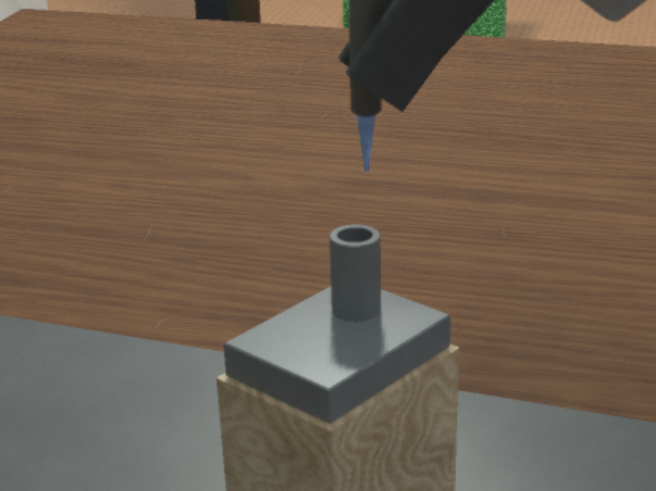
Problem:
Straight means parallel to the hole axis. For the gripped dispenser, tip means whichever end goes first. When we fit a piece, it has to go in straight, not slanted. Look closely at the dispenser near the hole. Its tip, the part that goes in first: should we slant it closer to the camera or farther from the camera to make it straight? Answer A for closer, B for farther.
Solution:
A
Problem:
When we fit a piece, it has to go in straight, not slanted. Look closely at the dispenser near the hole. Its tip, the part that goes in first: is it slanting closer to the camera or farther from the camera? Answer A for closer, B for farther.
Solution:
B
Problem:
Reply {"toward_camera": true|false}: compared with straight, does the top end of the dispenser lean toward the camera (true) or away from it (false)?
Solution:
{"toward_camera": true}
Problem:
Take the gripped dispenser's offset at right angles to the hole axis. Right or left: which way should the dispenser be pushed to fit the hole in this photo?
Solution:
It should be pushed to the left.
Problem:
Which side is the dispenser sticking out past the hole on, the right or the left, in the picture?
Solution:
right
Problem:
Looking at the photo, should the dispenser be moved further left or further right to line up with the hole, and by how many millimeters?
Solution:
Further left, 4.7 mm
